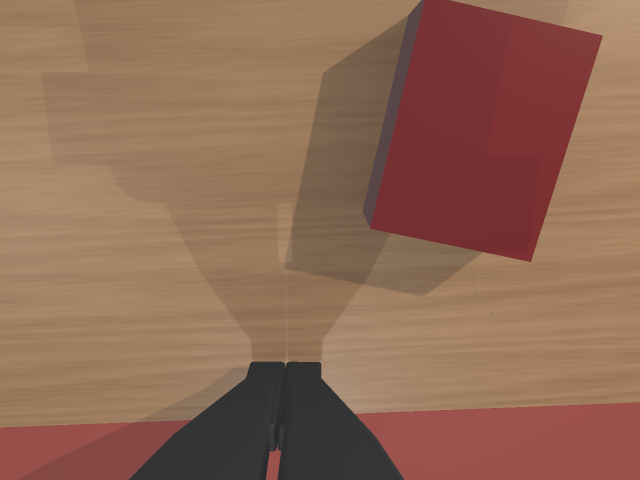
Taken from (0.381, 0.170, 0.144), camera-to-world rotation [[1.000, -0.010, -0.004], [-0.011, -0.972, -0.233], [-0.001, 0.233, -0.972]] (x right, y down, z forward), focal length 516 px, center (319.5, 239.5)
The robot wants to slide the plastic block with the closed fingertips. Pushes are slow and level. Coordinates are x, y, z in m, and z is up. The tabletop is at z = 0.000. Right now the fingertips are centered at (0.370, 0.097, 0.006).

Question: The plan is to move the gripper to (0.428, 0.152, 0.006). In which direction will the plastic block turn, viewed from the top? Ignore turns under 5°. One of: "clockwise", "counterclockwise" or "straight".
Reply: counterclockwise

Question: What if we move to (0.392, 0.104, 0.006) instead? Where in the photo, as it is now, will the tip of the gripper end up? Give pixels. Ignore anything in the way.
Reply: (360, 347)
